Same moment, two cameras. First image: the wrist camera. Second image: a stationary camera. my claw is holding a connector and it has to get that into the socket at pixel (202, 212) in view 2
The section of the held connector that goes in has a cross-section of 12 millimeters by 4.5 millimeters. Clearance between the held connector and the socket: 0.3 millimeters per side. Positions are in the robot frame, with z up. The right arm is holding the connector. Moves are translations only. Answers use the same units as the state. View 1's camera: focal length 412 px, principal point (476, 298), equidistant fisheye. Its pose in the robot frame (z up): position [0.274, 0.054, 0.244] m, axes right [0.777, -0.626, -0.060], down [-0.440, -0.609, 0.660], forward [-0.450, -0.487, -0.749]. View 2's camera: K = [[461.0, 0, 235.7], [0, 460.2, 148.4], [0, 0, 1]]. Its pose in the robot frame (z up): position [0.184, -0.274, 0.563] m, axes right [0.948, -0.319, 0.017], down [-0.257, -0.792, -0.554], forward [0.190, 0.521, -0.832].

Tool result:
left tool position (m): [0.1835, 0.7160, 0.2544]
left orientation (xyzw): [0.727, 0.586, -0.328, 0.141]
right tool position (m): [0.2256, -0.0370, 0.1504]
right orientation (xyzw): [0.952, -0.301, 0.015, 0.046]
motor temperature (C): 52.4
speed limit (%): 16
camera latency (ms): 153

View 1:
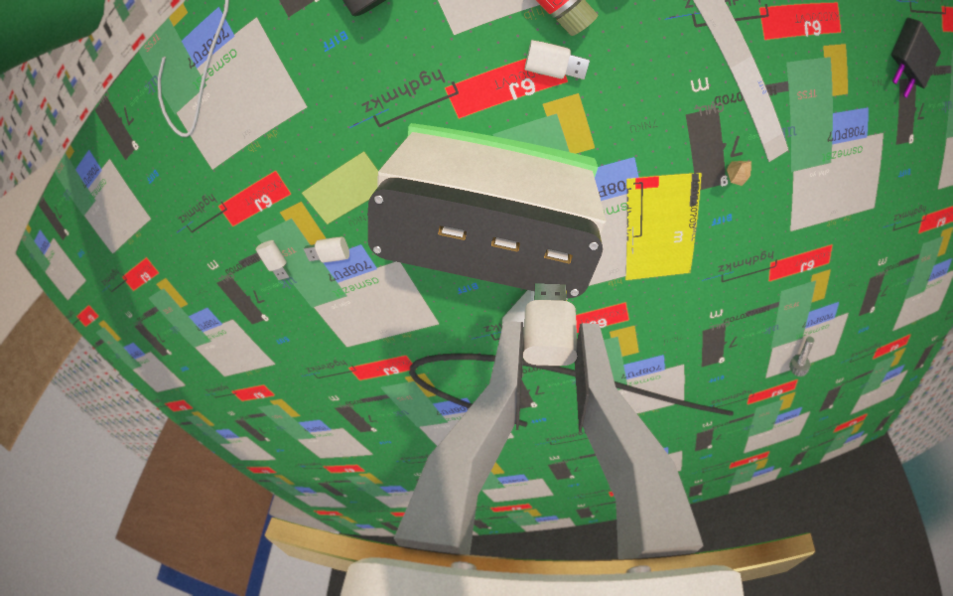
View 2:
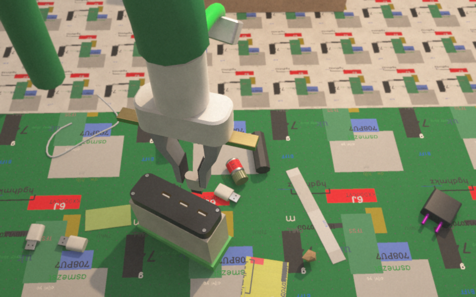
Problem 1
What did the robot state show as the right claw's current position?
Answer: [0.2256, -0.0370, 0.1504]
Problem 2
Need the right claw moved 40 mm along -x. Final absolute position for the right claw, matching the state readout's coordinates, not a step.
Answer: [0.1856, -0.0370, 0.1504]
